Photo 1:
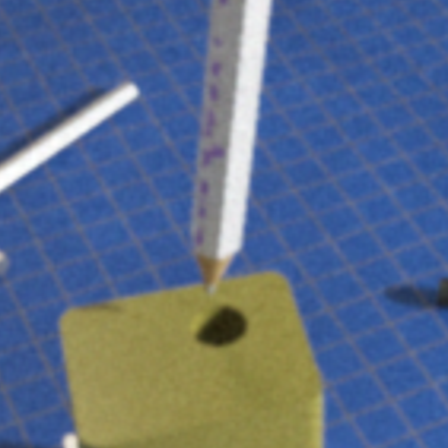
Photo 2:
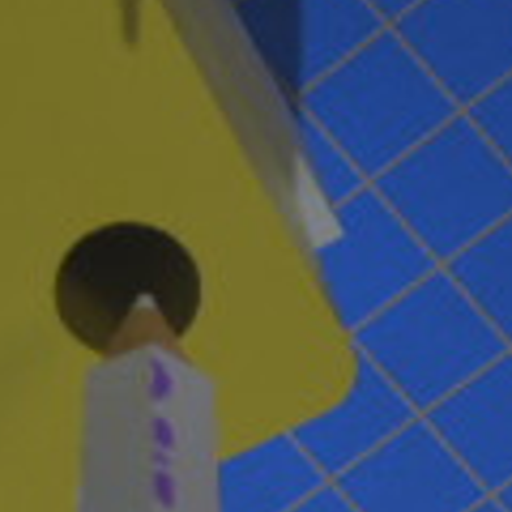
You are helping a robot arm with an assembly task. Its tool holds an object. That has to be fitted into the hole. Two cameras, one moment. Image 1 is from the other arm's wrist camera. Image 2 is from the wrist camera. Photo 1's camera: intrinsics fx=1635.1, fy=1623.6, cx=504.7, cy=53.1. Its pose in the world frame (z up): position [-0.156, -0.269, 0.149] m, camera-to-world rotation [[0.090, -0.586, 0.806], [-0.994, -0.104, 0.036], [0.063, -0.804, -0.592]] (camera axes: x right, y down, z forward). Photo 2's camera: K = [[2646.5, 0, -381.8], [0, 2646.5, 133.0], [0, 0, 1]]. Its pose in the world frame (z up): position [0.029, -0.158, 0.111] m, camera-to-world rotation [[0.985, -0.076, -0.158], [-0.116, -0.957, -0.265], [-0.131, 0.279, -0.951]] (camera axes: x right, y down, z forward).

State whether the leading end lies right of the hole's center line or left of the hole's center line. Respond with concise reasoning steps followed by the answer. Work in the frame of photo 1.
Leading end at [209, 293], hole at [219, 325]
Gap along the axis ≈ 6.6 mm
Pushed straight in, it lands at [210, 321]
Its miss has a component of 8.2 px left
Scale that way ≈ 6.06 px/mm
Offset = 8.2 / 6.06 = 1.4 mm
Answer: left
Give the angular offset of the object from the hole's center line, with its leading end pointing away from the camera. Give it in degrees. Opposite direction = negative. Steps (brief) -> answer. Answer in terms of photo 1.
Leading end at [209, 293]
50 mm back along its center line: [233, 72]
If it were straight, that would be at [194, 52]
The difference has a component of 19.0 px toward the camera
At about 4.04 px/mm, that's 19.0 / 4.04 = 4.7 mm
Its back end leans asin(4.7 / 50) = 5° that way, so its leading end points away from the camera
Answer: 5
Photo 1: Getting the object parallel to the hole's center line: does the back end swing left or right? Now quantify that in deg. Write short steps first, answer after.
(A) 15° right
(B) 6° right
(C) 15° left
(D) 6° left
Leading end at [209, 293]
50 mm back along its center line: [233, 72]
If it were straight, that would be at [194, 52]
The difference has a component of 37.2 px right
At about 6.92 px/mm, that's 37.2 / 6.92 = 5.4 mm
Its back end leans asin(5.4 / 50) = 6° that way, so its leading end points left
Answer: D
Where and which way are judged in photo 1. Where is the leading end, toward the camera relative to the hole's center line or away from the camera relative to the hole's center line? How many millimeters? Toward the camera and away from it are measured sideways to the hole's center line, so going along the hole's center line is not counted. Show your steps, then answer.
Photo 1: leading end at [209, 293], hole at [219, 325]
Photo 2: leading end at [144, 300], hole at [127, 290]
Let g be the gap along the axis, d the offset away from photo 1's camera, and s the offset to the right in photo 1
s ≈ -1.4 mm
In photo 1 it looks 5.5 mm out along the axis: 0.7 g + 0.72 d = 5.5
In photo 2 it looks 1.0 mm across the axis (right is positive): 0.98 d + 0.19 s = 1.0
Solving: g = 6.5 mm, d = 1.3 mm
Answer: 1.3 mm away
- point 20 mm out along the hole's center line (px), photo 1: [214, 238]
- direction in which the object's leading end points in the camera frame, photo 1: [-0.19, 0.75, 0.64]
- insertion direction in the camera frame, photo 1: [-0.06, 0.80, 0.59]
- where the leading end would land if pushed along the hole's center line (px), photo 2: [138, 266]
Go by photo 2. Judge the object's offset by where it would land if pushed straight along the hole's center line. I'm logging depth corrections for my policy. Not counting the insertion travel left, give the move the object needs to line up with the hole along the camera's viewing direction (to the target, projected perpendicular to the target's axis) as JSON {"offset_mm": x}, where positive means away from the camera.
{"offset_mm": 1.6}
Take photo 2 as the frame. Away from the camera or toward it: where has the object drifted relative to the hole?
Toward it
